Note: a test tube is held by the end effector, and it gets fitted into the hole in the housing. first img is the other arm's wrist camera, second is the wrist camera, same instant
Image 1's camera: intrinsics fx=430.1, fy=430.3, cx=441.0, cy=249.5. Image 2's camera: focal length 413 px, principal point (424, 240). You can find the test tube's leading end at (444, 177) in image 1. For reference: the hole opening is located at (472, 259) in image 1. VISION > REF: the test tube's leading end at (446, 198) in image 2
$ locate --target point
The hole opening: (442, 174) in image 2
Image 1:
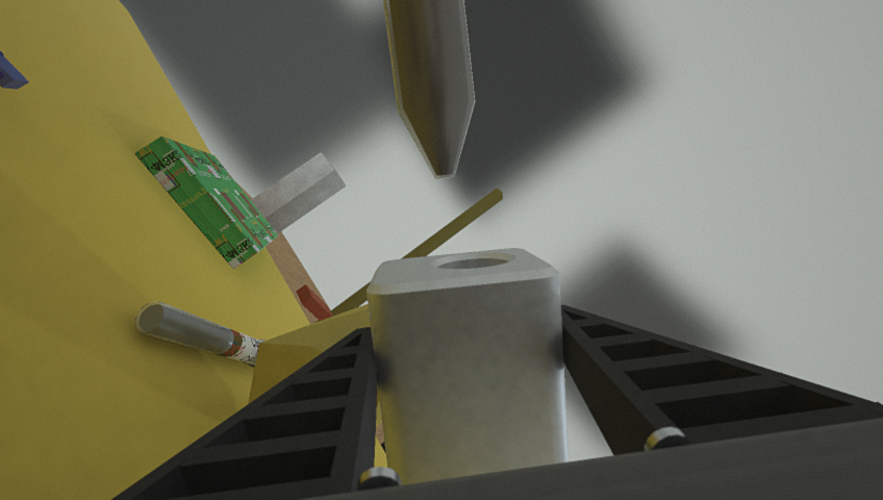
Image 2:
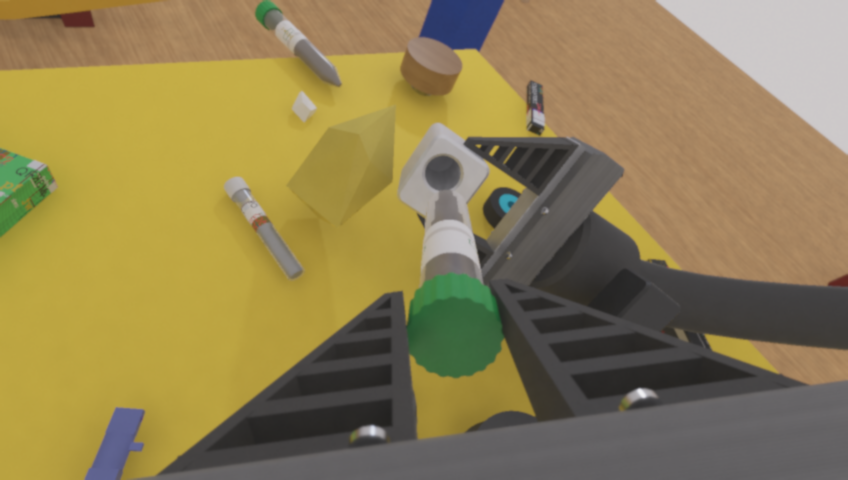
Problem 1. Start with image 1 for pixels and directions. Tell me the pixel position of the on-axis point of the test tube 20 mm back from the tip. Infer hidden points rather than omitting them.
(434, 91)
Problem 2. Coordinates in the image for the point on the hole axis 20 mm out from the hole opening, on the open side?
(466, 181)
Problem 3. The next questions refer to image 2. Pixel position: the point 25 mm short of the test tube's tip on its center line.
(447, 215)
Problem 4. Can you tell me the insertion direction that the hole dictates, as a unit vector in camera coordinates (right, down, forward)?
[-0.01, -0.37, 0.93]
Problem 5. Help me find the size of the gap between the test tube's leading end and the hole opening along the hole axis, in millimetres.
21.3
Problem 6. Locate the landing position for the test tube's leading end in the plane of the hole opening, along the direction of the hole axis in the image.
(443, 187)
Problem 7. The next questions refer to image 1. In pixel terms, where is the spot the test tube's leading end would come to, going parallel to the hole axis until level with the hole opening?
(452, 265)
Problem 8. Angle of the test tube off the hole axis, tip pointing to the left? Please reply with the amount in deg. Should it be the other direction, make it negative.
-2
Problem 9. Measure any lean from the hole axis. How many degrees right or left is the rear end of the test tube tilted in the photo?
2° left.
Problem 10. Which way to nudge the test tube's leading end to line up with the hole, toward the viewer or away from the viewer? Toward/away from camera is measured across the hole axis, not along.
Away
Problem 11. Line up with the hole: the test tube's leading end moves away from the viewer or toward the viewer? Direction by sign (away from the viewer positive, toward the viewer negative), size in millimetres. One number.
+5.1
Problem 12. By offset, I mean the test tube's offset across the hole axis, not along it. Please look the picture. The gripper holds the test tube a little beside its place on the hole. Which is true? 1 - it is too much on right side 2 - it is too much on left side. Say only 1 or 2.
2
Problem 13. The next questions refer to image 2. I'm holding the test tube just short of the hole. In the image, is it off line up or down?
down
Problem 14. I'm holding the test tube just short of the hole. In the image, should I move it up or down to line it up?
up
